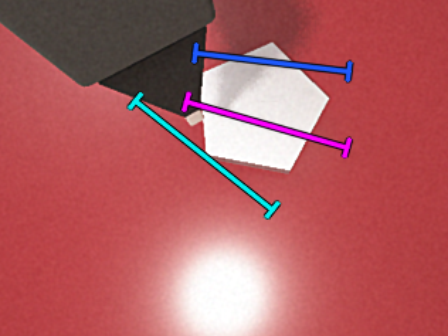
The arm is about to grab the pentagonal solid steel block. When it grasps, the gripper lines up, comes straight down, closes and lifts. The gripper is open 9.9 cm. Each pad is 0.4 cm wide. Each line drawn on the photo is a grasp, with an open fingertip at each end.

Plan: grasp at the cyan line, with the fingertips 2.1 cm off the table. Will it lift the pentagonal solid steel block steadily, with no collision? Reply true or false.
false
